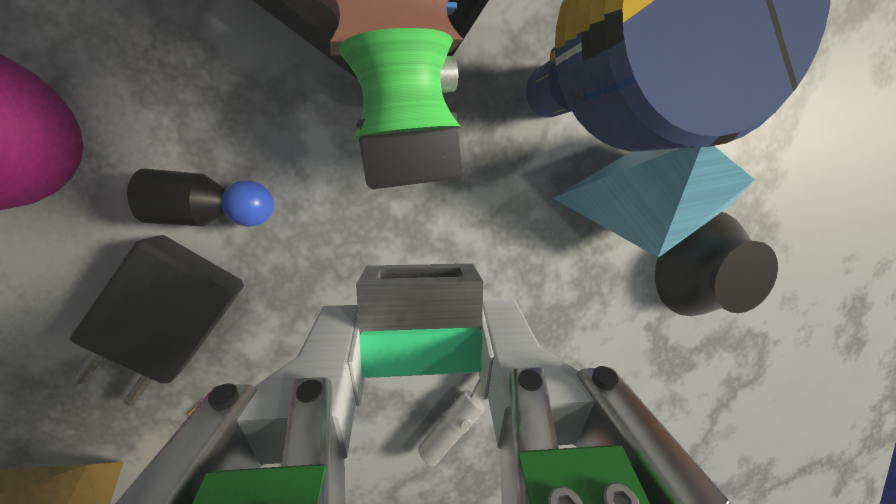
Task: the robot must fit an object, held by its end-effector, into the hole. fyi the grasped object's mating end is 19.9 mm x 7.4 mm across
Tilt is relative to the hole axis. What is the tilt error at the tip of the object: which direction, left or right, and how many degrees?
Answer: Right, 6.3°
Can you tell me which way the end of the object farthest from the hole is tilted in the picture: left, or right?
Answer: Left
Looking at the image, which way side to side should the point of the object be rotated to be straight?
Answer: Left
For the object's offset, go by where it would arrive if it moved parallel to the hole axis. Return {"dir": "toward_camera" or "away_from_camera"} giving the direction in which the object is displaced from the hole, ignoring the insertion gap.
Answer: {"dir": "toward_camera"}
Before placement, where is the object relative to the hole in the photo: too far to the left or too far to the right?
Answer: It's too far to the left.
